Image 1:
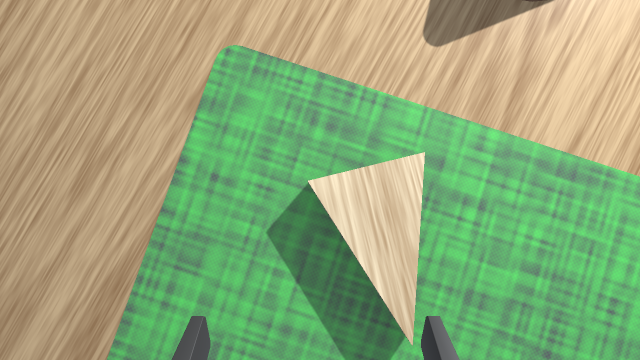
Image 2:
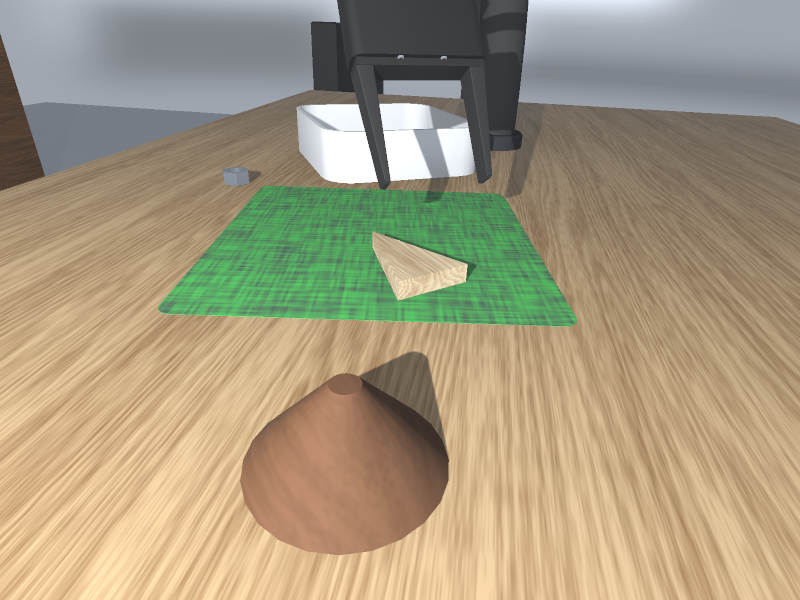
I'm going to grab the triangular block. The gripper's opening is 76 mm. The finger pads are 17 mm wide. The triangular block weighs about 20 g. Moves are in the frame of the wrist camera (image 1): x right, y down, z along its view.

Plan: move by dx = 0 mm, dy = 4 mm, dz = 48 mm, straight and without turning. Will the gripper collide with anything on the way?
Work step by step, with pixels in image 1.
Path of the gripper's tip: (315, 329) to (316, 298)
Height above the table: 55 mm to 7 mm
After 38 mm, a finger hits the triangular block at (399, 314).
Answer: Yes
